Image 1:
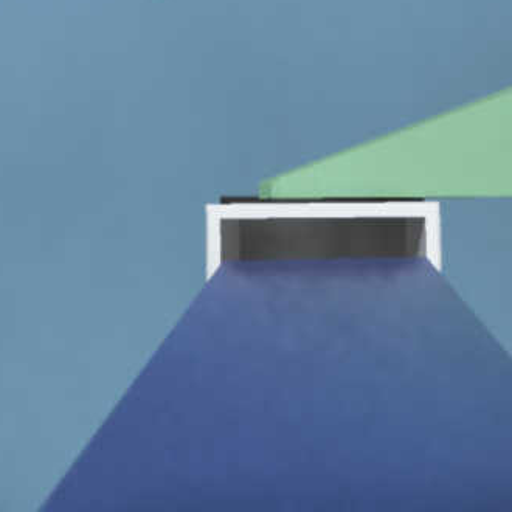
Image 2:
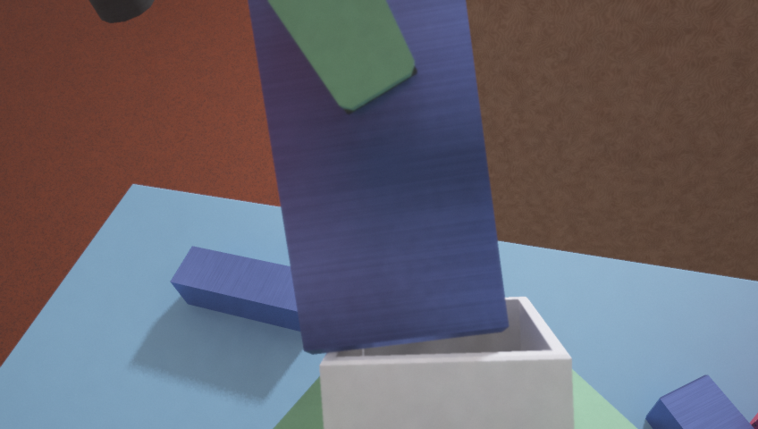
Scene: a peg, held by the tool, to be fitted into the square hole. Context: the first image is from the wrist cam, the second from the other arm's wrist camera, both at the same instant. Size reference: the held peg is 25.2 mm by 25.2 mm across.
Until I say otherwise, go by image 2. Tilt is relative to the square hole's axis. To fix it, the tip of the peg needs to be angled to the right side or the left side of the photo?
It needs to be angled to the left side.
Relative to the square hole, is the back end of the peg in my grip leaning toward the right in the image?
No
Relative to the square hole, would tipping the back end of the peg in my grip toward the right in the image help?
Yes
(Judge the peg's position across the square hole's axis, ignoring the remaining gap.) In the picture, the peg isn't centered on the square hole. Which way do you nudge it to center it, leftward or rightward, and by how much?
Rightward, 4.6 mm
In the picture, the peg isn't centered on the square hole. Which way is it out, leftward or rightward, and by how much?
Leftward, 4.6 mm
